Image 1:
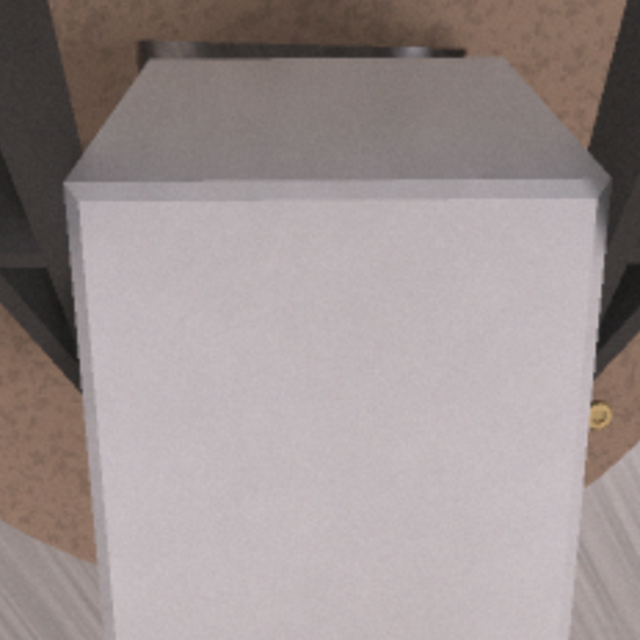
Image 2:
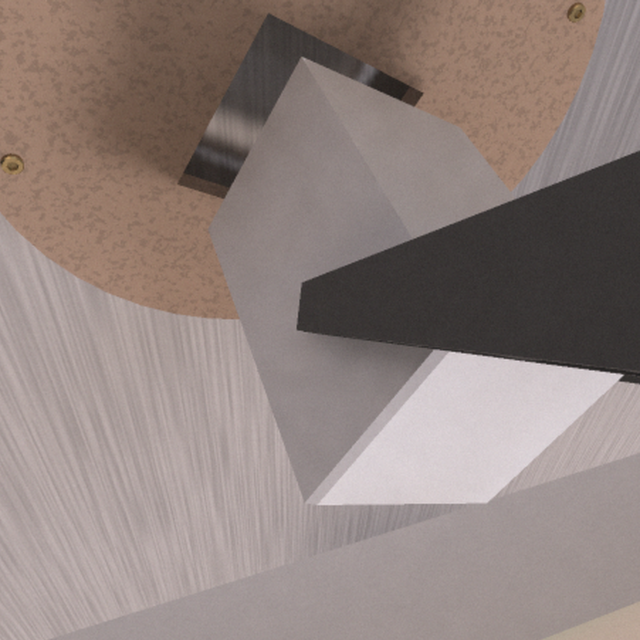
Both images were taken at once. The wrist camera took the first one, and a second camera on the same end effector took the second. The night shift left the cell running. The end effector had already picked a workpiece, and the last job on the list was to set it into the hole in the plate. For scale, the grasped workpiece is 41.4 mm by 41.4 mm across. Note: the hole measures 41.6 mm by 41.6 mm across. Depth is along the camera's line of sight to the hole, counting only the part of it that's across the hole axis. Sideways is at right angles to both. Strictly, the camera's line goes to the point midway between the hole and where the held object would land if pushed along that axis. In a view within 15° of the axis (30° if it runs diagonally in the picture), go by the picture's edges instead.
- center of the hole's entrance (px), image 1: (299, 212)
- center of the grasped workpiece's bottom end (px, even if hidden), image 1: (326, 233)
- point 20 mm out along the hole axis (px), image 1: (298, 250)
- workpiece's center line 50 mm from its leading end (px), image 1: (333, 363)
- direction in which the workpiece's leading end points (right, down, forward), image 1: [-0.01, -0.49, 0.87]
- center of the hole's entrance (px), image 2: (302, 138)
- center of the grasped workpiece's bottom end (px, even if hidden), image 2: (334, 174)
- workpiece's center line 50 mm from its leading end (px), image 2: (427, 342)
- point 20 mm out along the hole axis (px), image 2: (331, 191)
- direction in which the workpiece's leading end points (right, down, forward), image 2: [-0.36, -0.72, 0.59]
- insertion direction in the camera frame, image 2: [-0.36, -0.72, 0.60]
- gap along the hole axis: 12.4 mm
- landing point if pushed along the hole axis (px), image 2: (316, 142)
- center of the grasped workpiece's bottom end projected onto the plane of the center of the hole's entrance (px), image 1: (325, 211)
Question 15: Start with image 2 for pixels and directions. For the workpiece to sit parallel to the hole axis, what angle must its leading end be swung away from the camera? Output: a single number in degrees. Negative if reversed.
0.3
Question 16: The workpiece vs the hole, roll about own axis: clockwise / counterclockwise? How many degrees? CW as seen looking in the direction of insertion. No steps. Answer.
counterclockwise, 1.7 degrees
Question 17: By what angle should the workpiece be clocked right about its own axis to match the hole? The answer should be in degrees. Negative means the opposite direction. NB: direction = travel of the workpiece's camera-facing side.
1.7
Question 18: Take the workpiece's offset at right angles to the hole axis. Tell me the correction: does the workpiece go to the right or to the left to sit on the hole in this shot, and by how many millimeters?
To the left, 2.2 millimeters
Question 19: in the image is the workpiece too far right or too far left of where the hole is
too far right
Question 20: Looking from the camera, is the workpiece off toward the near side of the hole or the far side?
Far side
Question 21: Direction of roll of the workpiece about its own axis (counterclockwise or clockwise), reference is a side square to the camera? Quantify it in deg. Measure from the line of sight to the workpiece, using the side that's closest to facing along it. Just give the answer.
counterclockwise, 34.8 degrees
